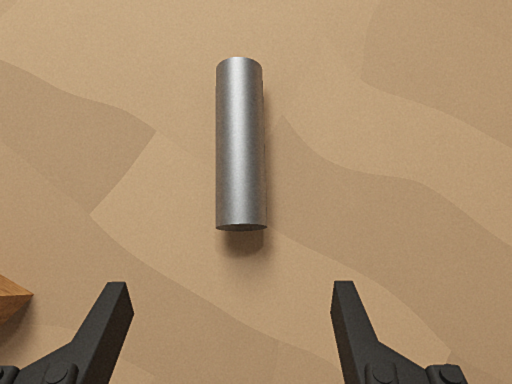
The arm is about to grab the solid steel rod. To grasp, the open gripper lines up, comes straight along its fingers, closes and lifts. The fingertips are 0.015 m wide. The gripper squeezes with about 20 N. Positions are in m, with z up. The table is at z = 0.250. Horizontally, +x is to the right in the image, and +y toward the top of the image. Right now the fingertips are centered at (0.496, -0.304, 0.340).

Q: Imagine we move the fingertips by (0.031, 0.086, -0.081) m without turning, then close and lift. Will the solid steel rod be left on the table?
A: Yes
